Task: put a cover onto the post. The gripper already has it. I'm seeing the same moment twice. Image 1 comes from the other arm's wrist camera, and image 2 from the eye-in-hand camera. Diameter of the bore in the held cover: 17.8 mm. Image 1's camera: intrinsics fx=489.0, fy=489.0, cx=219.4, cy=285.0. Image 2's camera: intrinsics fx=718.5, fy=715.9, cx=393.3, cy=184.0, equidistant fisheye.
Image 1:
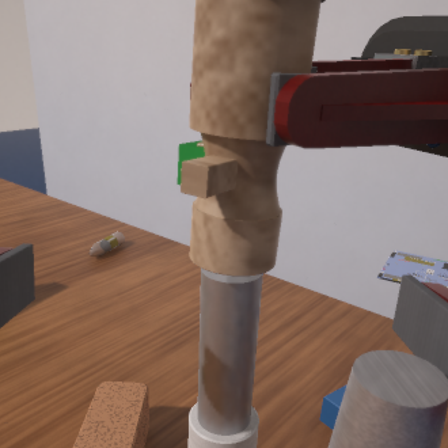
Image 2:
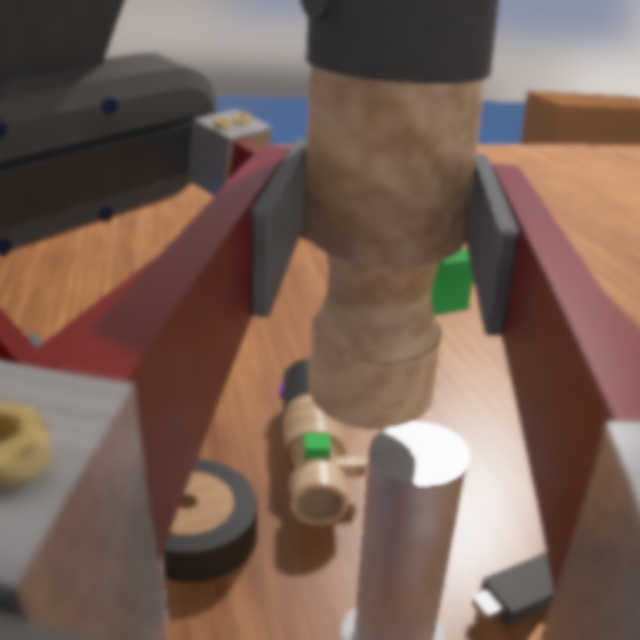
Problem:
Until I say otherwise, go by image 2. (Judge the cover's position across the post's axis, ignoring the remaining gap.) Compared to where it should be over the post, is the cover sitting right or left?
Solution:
left

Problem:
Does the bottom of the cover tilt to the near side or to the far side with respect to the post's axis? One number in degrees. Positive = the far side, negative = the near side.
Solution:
3

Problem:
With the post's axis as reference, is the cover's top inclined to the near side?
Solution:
yes

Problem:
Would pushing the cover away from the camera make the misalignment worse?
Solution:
Yes

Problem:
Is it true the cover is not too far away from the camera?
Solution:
No
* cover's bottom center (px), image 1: (232, 259)
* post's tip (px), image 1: (232, 269)
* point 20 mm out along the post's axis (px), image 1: (236, 199)
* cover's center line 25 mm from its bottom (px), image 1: (242, 157)
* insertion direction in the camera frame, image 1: [-0.04, 0.89, 0.45]
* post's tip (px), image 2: (418, 452)
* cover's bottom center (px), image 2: (371, 392)
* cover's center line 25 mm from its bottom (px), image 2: (381, 265)
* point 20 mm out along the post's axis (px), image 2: (430, 354)
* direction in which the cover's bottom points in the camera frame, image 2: [-0.08, 0.94, 0.34]
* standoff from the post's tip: 7.8 mm
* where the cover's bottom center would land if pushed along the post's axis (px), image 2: (368, 427)
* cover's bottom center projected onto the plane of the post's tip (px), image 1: (230, 287)
